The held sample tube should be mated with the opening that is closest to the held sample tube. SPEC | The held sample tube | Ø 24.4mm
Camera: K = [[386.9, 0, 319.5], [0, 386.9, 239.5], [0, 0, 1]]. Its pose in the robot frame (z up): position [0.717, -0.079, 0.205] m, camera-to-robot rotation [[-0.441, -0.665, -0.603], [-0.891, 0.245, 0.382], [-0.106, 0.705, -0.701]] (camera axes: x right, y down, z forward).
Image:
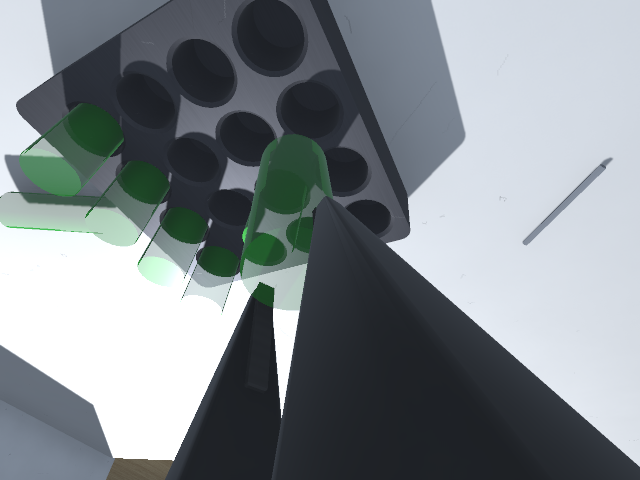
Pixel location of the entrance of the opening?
(309, 113)
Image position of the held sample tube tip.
(293, 165)
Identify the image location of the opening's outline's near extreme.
(317, 85)
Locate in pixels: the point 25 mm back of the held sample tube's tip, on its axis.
(293, 195)
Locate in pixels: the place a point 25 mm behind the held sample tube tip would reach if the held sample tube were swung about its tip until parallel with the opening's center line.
(282, 209)
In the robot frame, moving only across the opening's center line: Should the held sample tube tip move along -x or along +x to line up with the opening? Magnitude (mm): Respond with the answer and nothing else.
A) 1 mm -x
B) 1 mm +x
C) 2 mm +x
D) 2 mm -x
B
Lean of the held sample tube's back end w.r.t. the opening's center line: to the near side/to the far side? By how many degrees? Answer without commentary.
14° to the near side
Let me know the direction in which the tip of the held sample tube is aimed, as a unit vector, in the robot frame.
[-0.12, 0.23, -0.96]
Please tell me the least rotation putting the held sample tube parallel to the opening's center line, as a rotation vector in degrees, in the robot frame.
[-14, -7, 0]
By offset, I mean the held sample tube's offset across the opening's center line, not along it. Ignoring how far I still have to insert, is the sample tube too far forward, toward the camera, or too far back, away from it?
It's too far back.
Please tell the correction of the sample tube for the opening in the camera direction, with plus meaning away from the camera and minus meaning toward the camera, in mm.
-2 mm
